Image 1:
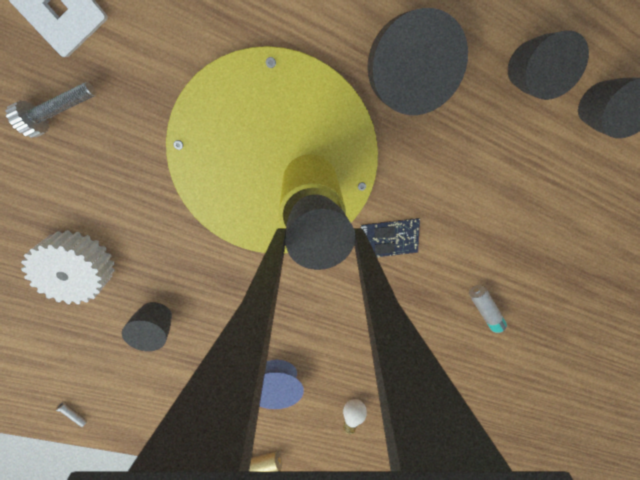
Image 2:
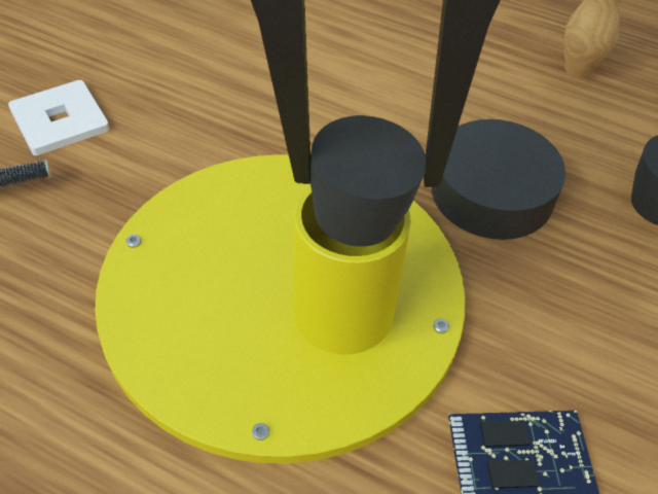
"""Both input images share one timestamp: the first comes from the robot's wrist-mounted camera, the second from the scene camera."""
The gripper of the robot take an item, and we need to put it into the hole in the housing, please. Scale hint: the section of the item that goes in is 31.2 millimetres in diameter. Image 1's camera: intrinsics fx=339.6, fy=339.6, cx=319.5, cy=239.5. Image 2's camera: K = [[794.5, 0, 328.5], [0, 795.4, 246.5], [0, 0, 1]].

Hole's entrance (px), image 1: x=312, y=215
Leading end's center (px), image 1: x=314, y=216
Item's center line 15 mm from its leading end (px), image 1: x=318, y=230
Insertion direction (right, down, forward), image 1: [-0.05, -0.50, 0.86]
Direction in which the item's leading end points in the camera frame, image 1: [-0.13, -0.50, 0.85]
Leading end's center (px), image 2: x=356, y=213
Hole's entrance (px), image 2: x=352, y=215
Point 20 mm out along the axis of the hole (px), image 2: x=357, y=170
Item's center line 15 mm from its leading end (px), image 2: x=363, y=180
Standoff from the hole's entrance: 0.0011 m
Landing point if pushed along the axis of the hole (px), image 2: x=356, y=216
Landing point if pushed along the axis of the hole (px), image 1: x=314, y=215

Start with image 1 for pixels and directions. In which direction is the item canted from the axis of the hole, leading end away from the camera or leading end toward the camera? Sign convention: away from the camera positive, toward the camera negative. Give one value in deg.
0

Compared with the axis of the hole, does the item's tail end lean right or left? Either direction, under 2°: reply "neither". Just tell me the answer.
Right

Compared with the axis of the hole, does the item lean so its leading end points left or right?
Left
